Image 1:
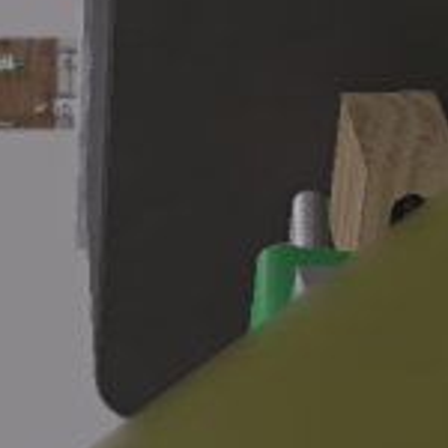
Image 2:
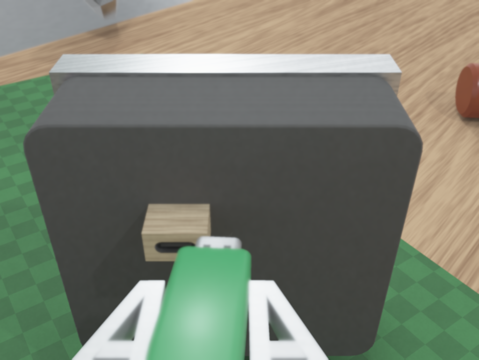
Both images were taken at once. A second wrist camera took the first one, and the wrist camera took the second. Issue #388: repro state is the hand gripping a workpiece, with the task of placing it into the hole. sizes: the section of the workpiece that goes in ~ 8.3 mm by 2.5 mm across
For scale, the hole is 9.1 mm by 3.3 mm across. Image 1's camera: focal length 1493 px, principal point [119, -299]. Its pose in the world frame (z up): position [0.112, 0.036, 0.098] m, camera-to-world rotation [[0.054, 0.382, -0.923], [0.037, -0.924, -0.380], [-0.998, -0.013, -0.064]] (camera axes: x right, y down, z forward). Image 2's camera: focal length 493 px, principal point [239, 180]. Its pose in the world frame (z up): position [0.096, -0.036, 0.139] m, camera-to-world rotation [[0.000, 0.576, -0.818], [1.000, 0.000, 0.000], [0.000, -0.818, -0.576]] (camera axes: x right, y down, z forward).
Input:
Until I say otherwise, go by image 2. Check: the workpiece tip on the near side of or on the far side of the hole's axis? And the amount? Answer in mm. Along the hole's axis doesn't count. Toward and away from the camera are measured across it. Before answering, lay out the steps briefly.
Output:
Image 2: leading end at [219, 242], hole at [175, 247]
Image 1: leading end at [307, 232], hole at [407, 238]
Let g be the gap along the axis, d the offset away from image 2's camera, and s the offset to the right in image 2
s ≈ 8.4 mm
In image 2 it looks -2.0 mm out along the axis: 0.69 g + 0.72 d - 0.04 s = -2.0
In image 1 it looks -6.6 mm across the axis (right is positive): 0.89 d + 0.46 s = -6.6
Solving: g = 9.9 mm, d = -11.8 mm
=> 11.8 mm to the near side

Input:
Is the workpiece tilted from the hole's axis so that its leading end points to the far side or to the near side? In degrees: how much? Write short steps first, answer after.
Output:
Leading end at [219, 242]
20 mm back along its center line: [204, 316]
If it were straight, that would be at [214, 332]
The difference has a component of 13.4 px to the near side
At about 4.35 px/mm, that's 13.4 / 4.35 = 3.1 mm
Its back end leans asin(3.1 / 20) = 9° that way, so its leading end points to the far side
=> 9° to the far side

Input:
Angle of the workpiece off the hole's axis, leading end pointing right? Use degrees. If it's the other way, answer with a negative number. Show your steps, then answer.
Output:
Leading end at [219, 242]
20 mm back along its center line: [204, 316]
If it were straight, that would be at [214, 332]
The difference has a component of 12.0 px left
At about 6.67 px/mm, that's 12.0 / 6.67 = 1.8 mm
Its back end leans asin(1.8 / 20) = 5° that way, so its leading end points right
=> +5
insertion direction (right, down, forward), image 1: [-0.05, -0.38, 0.92]
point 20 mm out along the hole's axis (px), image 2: [164, 323]
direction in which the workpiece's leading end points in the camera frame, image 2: [0.07, -0.43, 0.90]
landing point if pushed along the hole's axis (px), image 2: [220, 208]
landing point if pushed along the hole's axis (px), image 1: [285, 140]

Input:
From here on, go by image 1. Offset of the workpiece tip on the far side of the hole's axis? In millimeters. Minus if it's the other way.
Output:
-12.7

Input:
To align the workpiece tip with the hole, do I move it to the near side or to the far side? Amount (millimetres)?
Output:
12.7 mm to the far side
